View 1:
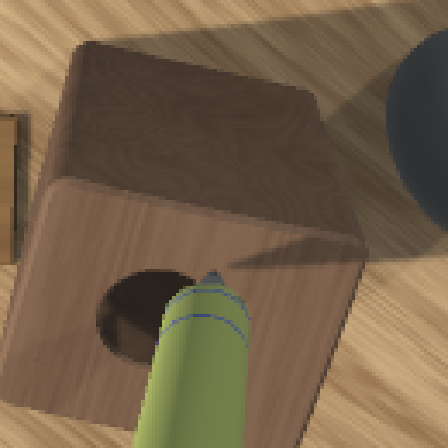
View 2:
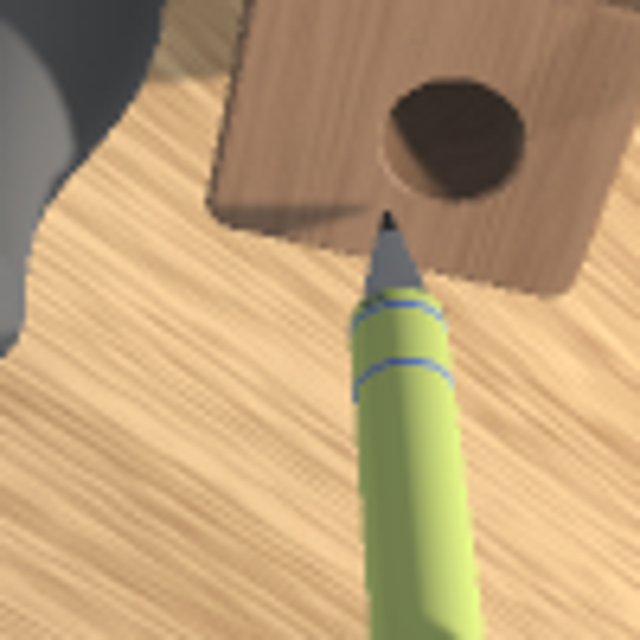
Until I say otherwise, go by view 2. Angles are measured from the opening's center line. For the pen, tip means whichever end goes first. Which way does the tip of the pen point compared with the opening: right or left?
Left
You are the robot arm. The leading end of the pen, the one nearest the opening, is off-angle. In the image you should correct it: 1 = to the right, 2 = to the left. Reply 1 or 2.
1
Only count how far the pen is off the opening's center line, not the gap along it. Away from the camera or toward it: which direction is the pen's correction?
Toward the camera.
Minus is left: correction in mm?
7 mm
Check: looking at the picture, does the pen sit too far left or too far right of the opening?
Too far left
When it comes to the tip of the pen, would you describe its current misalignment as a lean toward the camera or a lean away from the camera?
Toward
